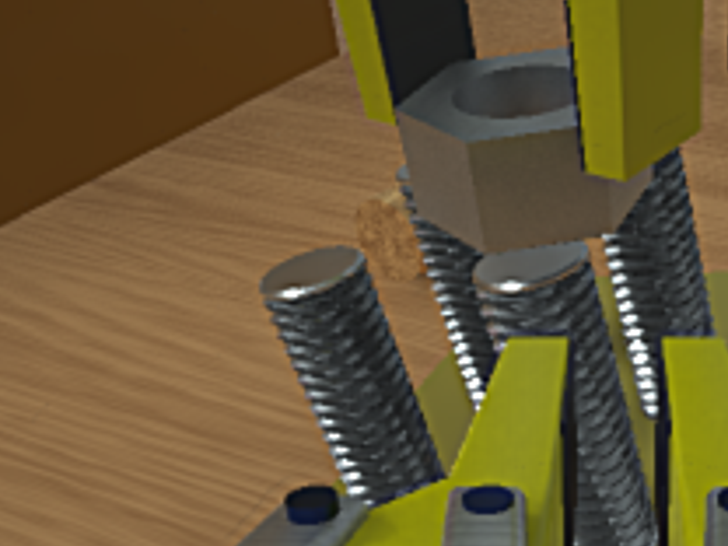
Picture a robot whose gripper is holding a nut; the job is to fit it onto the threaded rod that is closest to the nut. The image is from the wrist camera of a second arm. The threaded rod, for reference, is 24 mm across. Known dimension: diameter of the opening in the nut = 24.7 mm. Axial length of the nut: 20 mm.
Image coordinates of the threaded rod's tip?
[529, 258]
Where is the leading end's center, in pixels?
[536, 198]
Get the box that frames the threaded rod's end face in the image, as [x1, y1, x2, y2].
[474, 233, 583, 284]
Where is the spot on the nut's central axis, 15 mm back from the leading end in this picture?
[525, 120]
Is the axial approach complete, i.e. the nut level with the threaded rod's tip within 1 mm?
No
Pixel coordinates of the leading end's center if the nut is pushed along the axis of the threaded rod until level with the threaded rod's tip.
[551, 254]
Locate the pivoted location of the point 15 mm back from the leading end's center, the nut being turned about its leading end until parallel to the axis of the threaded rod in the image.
[515, 119]
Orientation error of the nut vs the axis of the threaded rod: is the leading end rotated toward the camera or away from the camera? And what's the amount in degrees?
6.6 deg away
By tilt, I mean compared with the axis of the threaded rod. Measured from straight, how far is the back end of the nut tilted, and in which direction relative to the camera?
6.6°, toward the camera
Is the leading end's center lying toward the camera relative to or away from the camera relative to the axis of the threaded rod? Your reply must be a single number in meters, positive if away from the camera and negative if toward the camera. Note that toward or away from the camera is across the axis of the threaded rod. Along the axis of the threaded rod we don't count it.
-0.001
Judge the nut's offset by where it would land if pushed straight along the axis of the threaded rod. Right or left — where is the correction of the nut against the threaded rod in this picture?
Left
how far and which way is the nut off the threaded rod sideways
4 mm right
